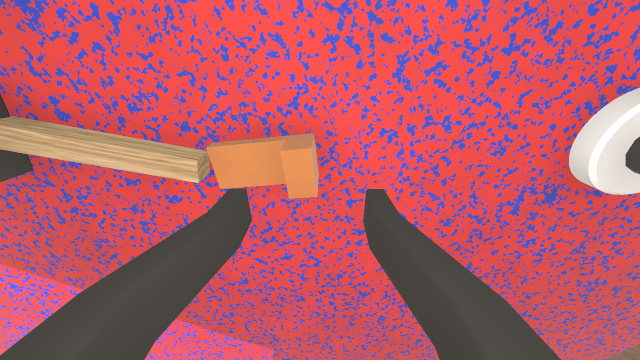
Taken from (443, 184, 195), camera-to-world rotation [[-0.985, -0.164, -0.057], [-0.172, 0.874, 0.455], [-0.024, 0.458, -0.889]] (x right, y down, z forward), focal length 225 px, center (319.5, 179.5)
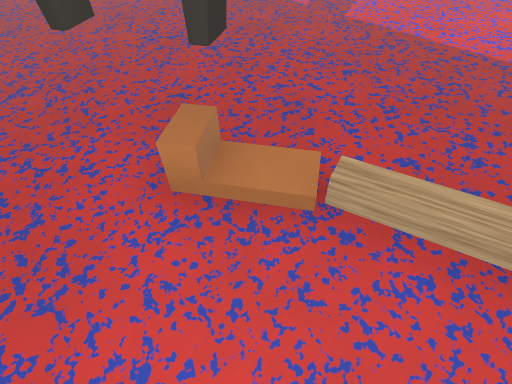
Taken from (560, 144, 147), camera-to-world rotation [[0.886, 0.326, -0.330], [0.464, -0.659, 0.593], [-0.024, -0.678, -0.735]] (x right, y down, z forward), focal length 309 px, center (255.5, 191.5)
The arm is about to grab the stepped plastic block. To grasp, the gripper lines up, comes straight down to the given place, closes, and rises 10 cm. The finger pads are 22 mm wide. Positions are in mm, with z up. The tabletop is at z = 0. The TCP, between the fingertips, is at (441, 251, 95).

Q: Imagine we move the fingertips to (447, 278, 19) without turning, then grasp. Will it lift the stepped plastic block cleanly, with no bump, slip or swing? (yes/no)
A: yes
